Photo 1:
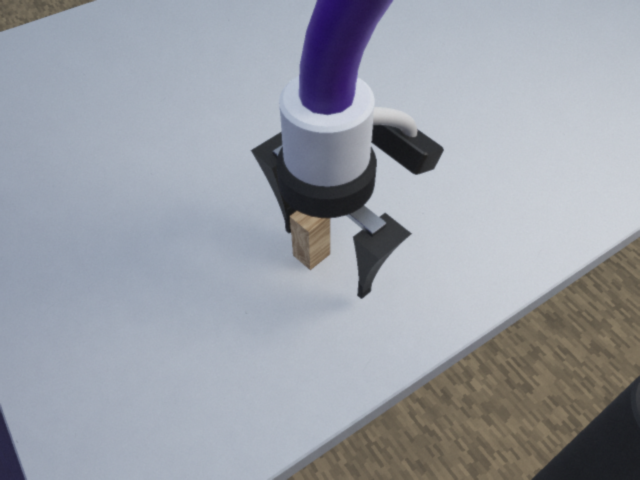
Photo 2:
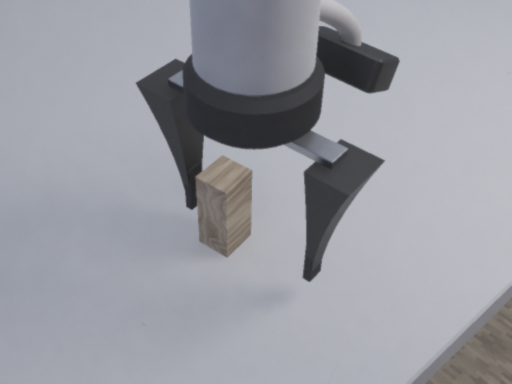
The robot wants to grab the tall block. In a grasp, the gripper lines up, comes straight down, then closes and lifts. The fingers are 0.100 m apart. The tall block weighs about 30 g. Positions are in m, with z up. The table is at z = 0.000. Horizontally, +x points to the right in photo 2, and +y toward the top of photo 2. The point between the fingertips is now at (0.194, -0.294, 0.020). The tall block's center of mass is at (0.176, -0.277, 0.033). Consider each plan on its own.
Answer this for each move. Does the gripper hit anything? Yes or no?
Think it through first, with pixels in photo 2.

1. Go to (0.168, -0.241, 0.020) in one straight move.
Path of the gripper's tip: (250, 237) to (216, 186)
Height above the table: 0.020 m to 0.020 m
Nothing is in the way.
Answer: No

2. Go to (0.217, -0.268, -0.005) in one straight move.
Path of the gripper's tip: (250, 237) to (279, 234)
Height above the table: 0.020 m to -0.005 m
After 0.036 m, a finger hits the table at (334, 262).
Answer: Yes

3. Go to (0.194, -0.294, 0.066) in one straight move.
Path of the gripper's tip: (250, 237) to (251, 190)
Height above the table: 0.020 m to 0.066 m
Nothing is in the way.
Answer: No
